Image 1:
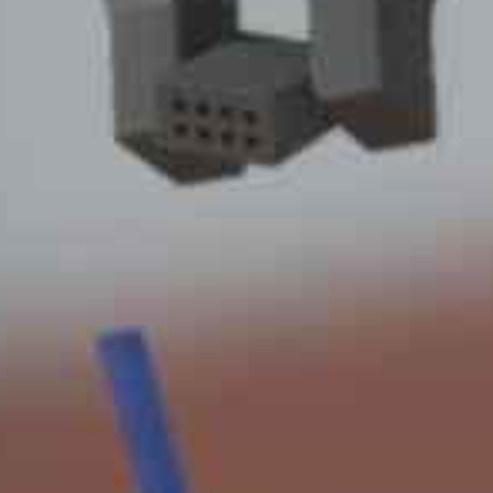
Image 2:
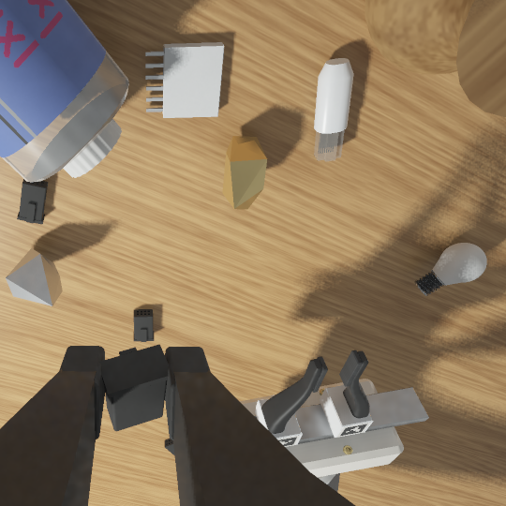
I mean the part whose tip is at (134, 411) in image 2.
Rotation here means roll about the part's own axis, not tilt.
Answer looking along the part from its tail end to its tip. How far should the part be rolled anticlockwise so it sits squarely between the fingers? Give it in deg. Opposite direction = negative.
-19
